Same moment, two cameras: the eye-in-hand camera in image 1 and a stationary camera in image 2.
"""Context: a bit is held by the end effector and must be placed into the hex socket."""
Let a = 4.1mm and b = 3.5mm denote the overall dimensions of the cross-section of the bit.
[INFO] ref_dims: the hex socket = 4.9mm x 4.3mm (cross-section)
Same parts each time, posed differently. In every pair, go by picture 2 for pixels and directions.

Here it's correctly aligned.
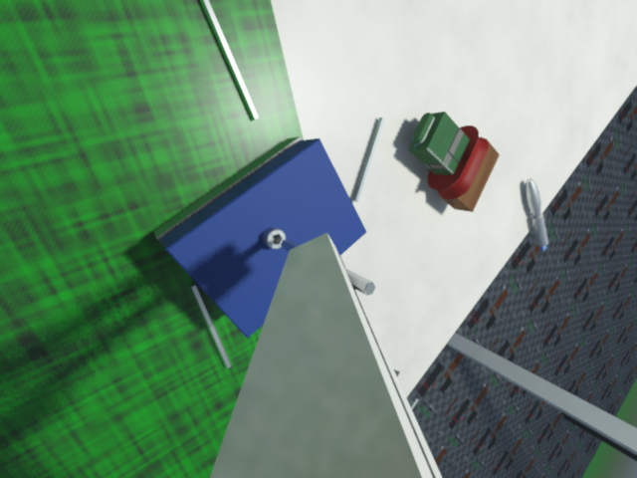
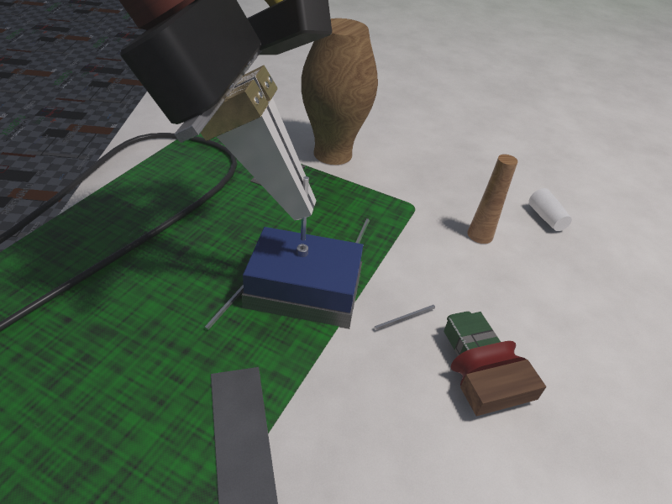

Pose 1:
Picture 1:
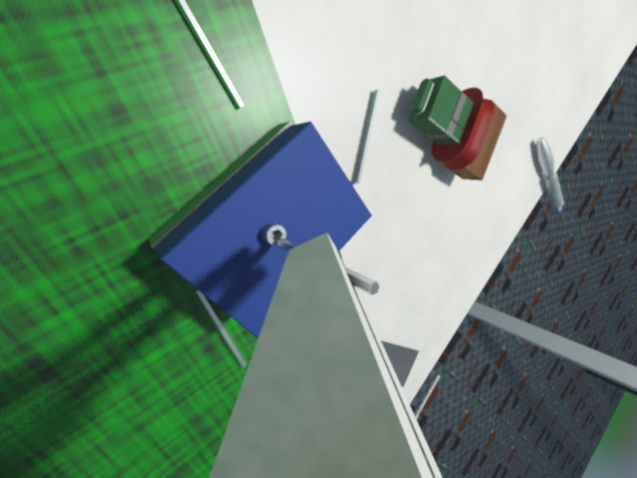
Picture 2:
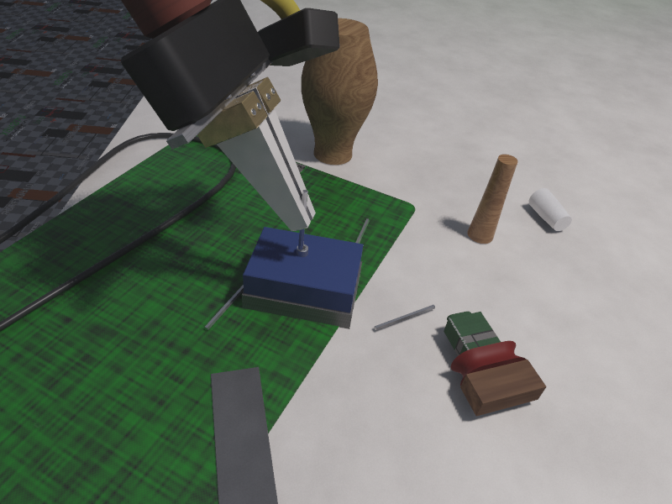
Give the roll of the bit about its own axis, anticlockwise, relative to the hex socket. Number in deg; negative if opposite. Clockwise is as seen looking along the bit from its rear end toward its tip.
3
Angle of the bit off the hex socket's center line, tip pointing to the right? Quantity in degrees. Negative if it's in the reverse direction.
-1
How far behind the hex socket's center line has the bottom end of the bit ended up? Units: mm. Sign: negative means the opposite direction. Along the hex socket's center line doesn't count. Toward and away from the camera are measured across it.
-3
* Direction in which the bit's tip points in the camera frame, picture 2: [-0.11, 0.69, 0.72]

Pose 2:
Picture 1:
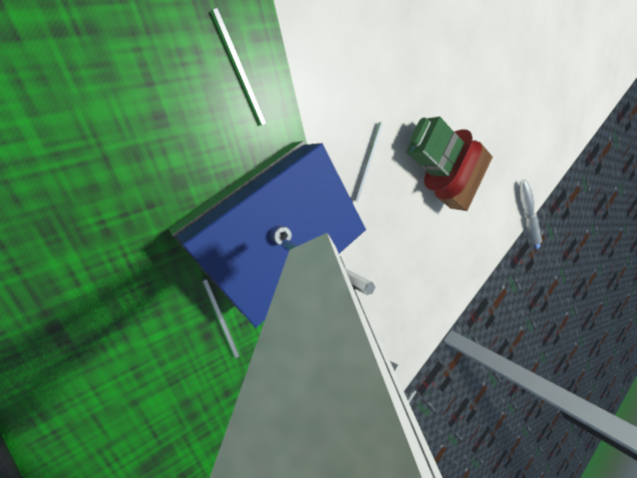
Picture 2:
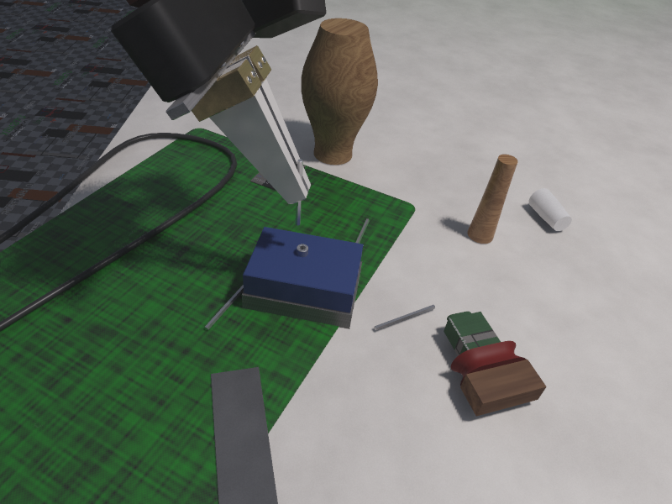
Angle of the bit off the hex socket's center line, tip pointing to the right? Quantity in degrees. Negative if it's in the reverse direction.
0
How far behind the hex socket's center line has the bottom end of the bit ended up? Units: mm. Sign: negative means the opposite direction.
6
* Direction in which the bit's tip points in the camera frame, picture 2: [-0.08, 0.73, 0.68]

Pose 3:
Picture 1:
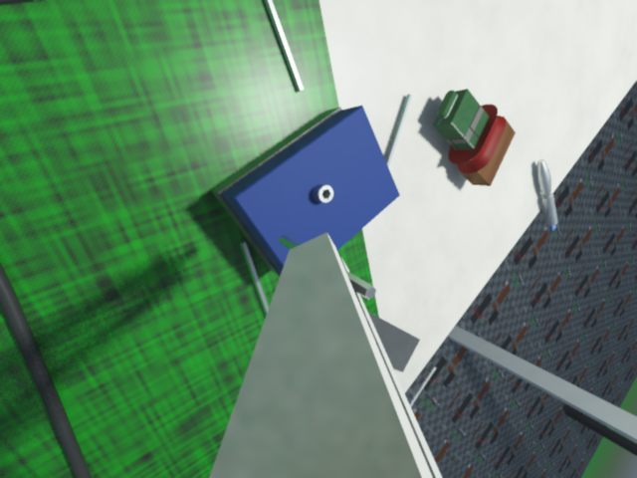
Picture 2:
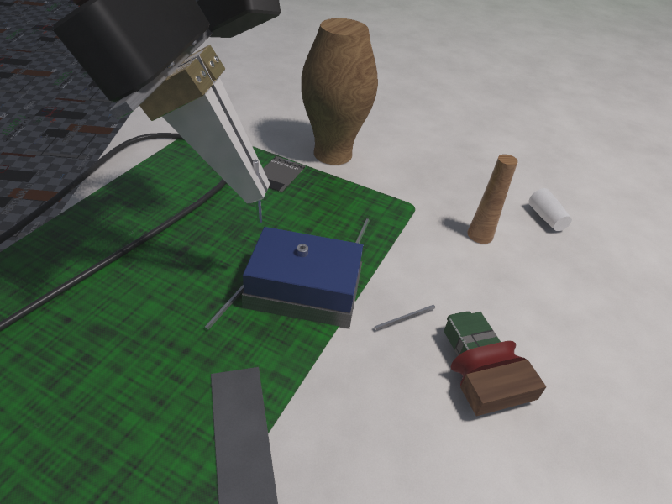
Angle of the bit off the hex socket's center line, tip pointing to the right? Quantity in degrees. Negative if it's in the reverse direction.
2
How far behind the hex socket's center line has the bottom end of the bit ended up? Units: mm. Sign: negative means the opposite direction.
11
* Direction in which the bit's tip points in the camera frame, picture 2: [-0.06, 0.69, 0.72]

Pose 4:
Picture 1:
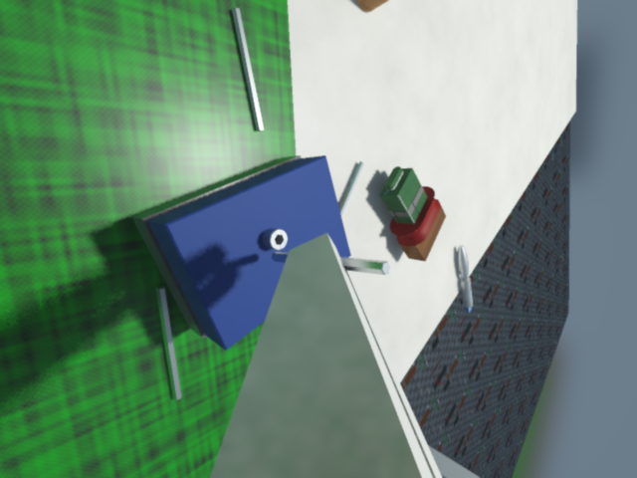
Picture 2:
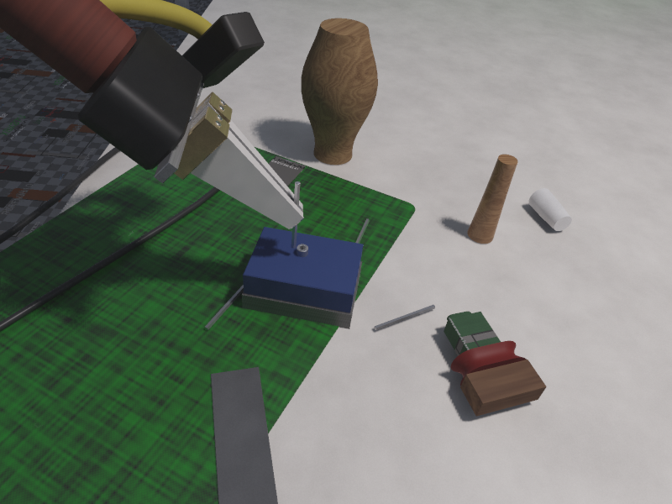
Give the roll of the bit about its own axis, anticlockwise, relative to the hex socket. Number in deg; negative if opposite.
15
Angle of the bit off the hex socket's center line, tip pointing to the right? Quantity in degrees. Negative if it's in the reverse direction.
-1
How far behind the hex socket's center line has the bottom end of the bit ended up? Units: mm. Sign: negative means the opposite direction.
-3
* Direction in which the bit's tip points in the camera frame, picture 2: [-0.10, 0.79, 0.60]
